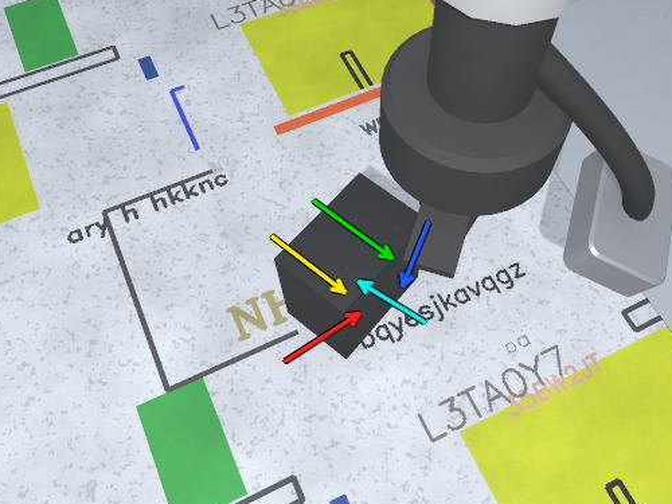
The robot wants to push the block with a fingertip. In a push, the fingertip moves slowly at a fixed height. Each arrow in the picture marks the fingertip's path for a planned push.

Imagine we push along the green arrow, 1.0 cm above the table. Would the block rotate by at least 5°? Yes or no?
Yes
